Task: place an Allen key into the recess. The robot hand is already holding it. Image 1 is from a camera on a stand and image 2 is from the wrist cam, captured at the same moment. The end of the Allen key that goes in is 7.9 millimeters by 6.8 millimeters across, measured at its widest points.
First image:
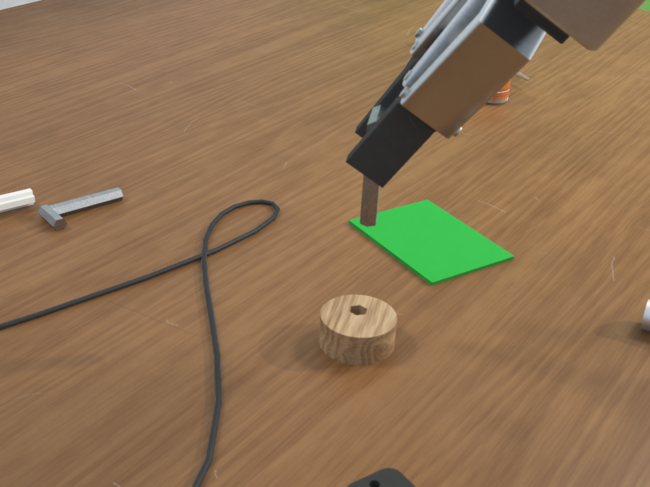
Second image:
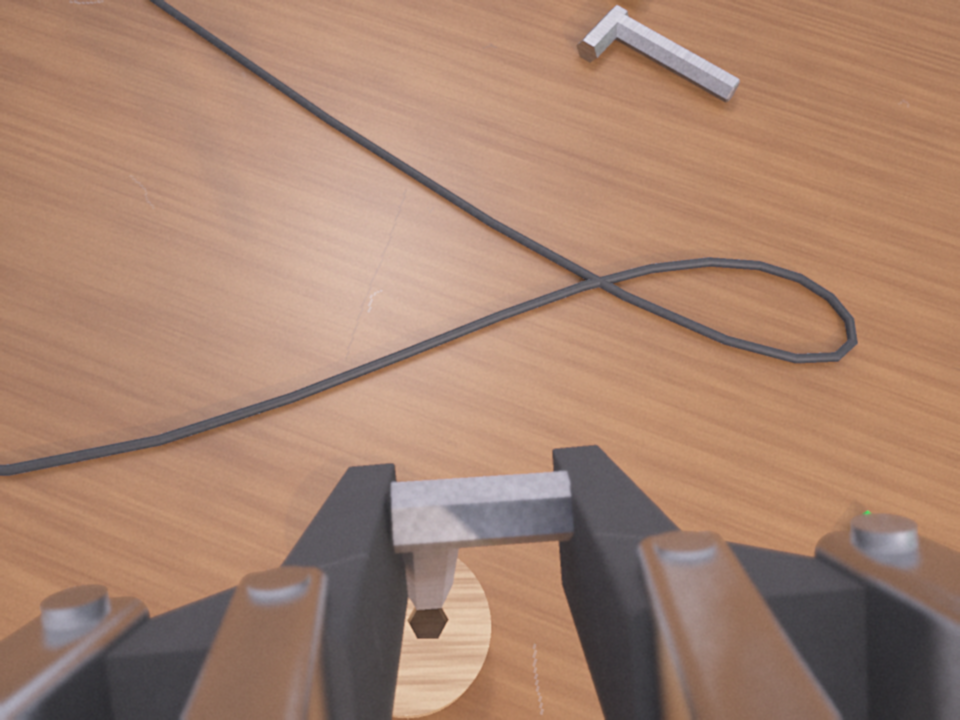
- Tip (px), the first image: [368, 223]
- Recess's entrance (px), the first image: [358, 310]
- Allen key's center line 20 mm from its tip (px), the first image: [371, 181]
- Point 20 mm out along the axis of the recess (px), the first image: [361, 272]
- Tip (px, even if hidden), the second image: [428, 587]
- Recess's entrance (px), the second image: [427, 619]
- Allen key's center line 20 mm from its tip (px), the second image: [428, 561]
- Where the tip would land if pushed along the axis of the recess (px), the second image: [426, 625]
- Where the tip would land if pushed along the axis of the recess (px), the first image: [360, 310]
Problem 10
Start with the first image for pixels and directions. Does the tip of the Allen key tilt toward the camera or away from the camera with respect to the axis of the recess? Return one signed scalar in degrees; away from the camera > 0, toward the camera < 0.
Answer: 0
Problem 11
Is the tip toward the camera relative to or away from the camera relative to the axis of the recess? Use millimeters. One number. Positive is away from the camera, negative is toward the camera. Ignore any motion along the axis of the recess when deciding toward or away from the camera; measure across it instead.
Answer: -0.4
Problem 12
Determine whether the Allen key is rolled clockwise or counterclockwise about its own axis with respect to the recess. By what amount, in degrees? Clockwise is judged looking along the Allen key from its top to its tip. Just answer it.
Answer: Counterclockwise, 4 degrees
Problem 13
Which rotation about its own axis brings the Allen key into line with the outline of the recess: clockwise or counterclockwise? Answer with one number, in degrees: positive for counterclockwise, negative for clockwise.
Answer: -4
